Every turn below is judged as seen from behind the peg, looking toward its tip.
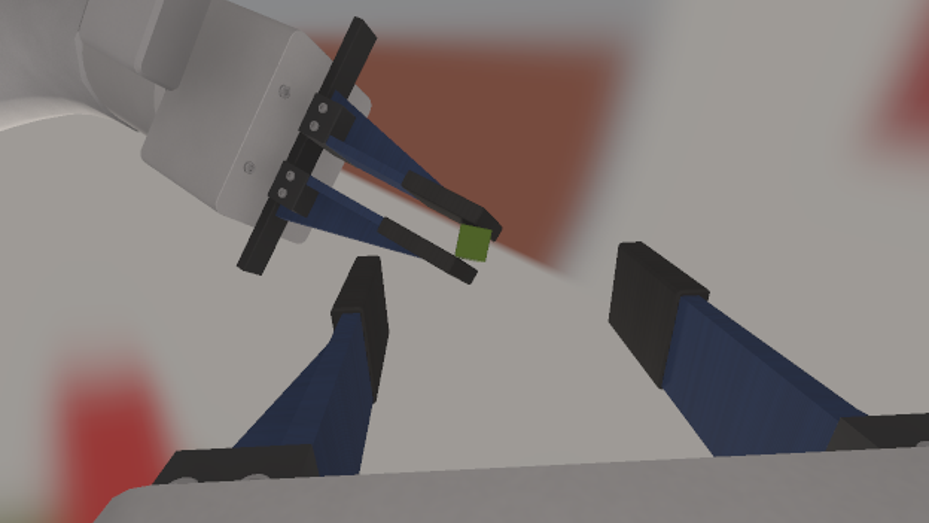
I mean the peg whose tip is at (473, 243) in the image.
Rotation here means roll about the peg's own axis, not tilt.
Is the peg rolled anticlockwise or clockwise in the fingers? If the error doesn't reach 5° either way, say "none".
Clockwise
